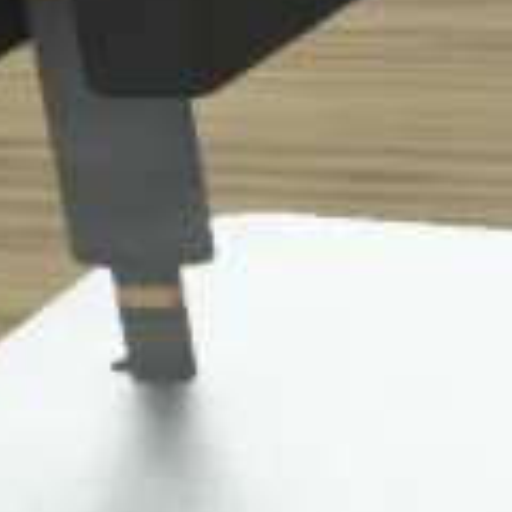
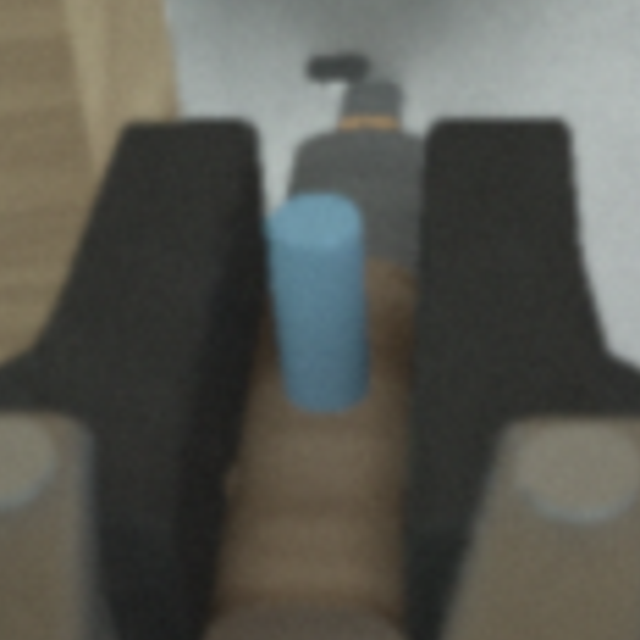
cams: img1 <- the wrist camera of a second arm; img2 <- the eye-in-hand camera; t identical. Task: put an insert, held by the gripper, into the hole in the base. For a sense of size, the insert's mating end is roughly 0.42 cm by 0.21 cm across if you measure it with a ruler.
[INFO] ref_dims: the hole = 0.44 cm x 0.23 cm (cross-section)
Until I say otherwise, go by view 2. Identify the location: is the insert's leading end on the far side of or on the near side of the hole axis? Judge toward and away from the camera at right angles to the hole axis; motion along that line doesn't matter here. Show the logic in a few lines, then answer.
View 2: tip at (373, 94), hole at (338, 70)
View 1: tip at (164, 377), hole at (145, 365)
Let g be the gap along the axis, d the offset away from view 2's camera, and s the offset to the right in view 2
s ≈ 2.4 mm
In view 2 it looks 1.5 mm out along the axis: 0.48 g + 0.87 d - 0.02 s = 1.5
In view 1 it looks -0.8 mm out along the axis: 0.92 g - 0.31 d - 0.22 s = -0.8
Solving: g = 0.3 mm, d = 1.6 mm
Final answer: far side

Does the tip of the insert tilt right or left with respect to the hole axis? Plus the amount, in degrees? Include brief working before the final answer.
Tip at (373, 94)
30 mm back along its center line: (338, 393)
If it were straight, that would be at (370, 393)
The difference has a component of 32.3 px left
At about 19.75 px/mm, that's 32.3 / 19.75 = 1.6 mm
Its back end leans asin(1.6 / 30) = 3° that way, so its tip points right
Final answer: right, 3 degrees

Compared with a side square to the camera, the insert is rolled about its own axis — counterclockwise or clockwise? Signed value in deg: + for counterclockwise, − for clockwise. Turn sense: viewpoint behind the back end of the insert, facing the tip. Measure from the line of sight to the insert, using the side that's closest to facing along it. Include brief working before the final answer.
Across its tip, its midline runs from (342, 94) to (404, 94)
Square to the camera, that would run from (342, 90) to (404, 98)
So it's rolled about 8° counterclockwise
Final answer: 8
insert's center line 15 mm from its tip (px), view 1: (120, 125)
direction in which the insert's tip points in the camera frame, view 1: [0.12, 0.89, 0.44]
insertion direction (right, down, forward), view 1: [0.08, 0.88, 0.47]
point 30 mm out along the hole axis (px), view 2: (324, 364)
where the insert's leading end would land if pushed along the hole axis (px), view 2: (373, 92)
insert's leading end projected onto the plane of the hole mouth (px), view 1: (164, 381)

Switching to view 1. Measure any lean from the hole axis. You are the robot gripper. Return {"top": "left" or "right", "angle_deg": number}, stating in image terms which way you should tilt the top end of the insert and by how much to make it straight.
{"top": "right", "angle_deg": 3}

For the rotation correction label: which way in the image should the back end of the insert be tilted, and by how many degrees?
Right, 3°
